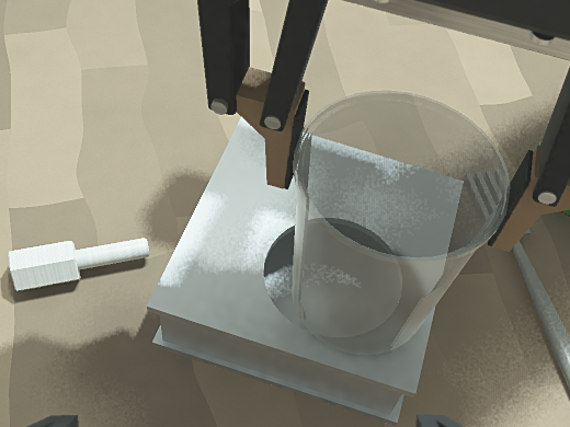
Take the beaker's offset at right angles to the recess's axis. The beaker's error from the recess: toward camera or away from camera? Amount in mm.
Toward camera, 4.4 mm.
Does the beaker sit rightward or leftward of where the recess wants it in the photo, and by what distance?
Rightward, 11.2 mm
